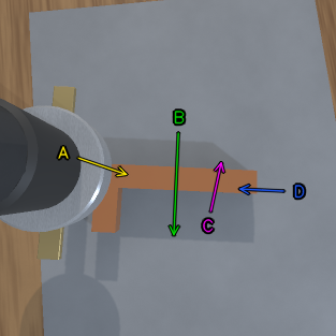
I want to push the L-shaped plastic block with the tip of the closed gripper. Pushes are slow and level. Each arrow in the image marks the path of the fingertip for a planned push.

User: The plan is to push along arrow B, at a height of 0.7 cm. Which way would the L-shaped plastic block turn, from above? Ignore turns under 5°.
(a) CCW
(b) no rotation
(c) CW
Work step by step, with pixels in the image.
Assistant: The push goes from [178, 132] to [173, 234].
In the image, it goes mostly down.
The center of mass is at [161, 185].
The push's line passes right of the center of mass.
Pushing down, right of the center of mass, turns it clockwise.
Answer: c
